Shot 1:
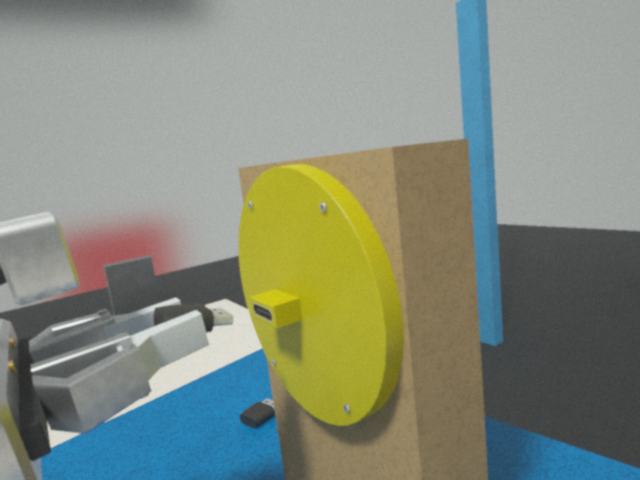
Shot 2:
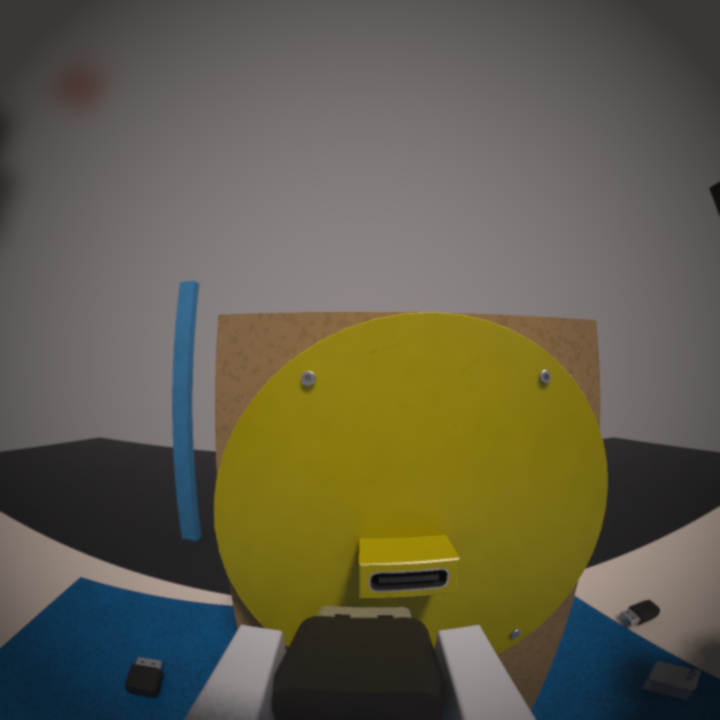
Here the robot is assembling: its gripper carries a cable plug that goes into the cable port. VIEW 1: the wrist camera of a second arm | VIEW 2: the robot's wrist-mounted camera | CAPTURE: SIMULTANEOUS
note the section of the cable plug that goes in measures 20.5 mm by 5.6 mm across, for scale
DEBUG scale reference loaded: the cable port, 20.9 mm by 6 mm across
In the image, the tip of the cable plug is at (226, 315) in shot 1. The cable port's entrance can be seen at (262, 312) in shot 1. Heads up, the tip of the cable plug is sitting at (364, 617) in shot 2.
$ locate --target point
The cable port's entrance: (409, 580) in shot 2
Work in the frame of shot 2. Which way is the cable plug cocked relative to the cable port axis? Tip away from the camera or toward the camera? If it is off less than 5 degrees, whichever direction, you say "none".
Away

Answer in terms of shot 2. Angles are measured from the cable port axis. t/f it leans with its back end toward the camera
true

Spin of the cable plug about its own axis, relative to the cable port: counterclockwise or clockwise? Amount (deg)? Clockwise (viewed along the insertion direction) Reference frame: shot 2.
0 degrees

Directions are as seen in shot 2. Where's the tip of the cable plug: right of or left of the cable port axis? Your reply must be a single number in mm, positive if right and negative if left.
-12.2

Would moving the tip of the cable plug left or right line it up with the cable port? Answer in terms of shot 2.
Right
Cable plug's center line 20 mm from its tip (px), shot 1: (189, 318)
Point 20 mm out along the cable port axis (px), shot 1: (227, 323)
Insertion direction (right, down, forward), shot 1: [0.81, -0.20, 0.55]
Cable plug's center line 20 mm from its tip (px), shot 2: (360, 662)
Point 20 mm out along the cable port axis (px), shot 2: (421, 625)
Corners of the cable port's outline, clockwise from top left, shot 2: (370, 573), (448, 568), (446, 586), (370, 590)
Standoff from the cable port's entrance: 15.5 mm
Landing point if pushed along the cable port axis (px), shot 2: (363, 582)
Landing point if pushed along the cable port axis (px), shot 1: (252, 307)

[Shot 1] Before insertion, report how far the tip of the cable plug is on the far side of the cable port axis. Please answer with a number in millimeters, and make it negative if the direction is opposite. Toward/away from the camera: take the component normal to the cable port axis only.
11.7
